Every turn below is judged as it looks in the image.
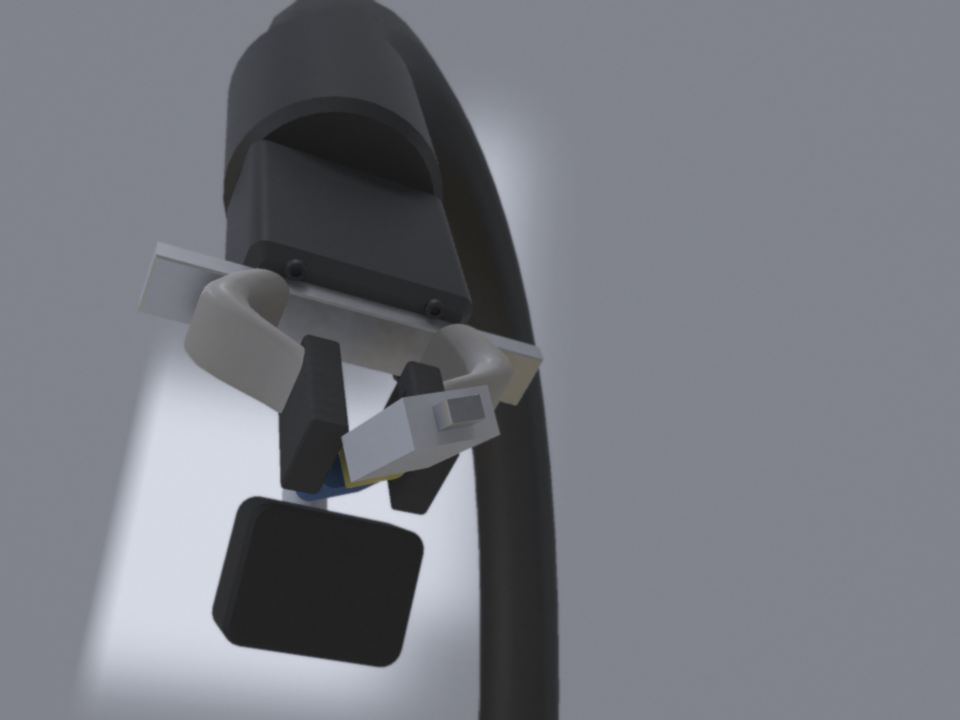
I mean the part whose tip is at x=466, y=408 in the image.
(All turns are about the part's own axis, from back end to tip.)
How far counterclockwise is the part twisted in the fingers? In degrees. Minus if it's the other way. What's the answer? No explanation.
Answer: 21

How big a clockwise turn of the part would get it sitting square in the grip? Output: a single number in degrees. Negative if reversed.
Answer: 21
